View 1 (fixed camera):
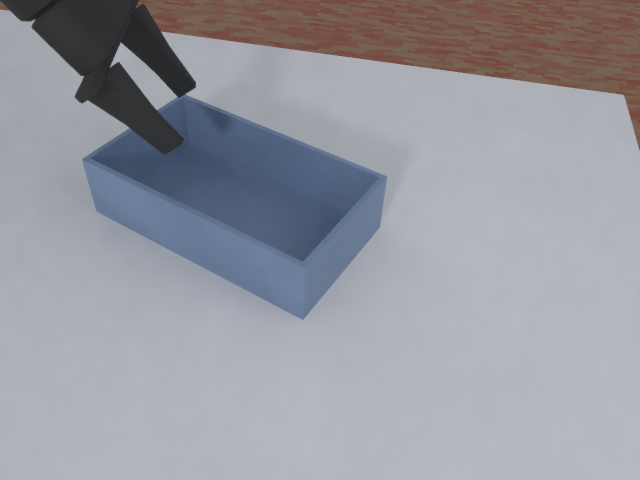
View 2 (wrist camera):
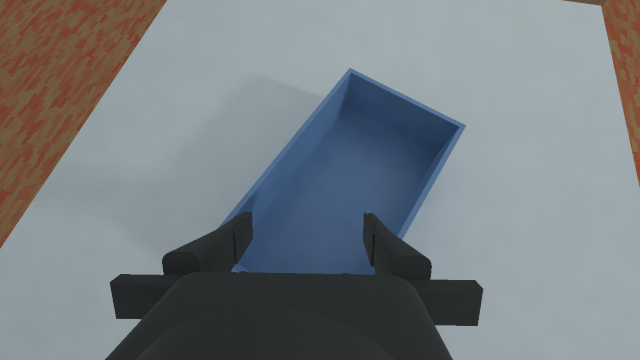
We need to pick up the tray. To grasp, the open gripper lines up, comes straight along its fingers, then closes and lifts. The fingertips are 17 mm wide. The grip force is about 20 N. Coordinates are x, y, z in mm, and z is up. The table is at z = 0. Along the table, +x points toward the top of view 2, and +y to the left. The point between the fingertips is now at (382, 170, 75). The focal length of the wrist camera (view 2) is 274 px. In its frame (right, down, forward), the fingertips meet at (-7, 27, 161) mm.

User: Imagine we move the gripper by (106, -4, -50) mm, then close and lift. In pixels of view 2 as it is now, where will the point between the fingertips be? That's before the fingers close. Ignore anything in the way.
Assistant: (317, 122)

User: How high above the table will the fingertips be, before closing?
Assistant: 25 mm

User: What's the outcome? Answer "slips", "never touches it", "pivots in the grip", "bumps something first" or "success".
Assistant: success
